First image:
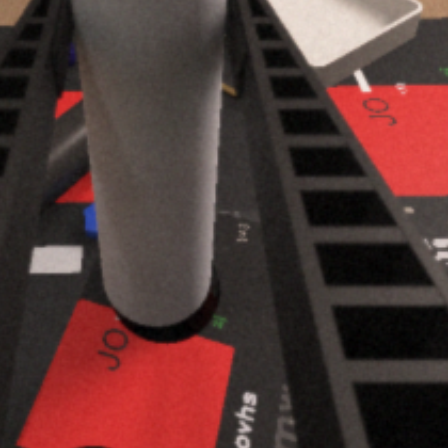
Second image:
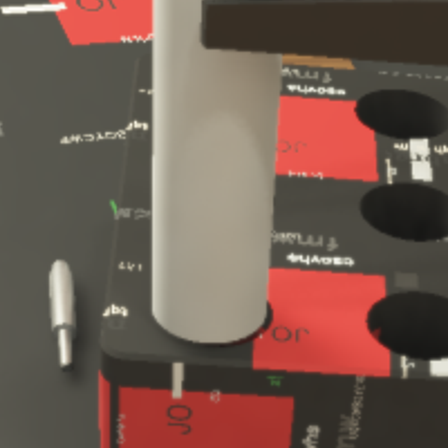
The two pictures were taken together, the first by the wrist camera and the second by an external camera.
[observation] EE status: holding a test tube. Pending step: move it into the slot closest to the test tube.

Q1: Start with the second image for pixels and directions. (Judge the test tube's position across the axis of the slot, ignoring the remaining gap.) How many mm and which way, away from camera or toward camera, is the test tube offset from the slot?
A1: 2.6 mm toward the camera.
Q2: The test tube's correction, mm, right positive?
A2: 1.5 mm
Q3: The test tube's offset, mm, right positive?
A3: -1.5 mm
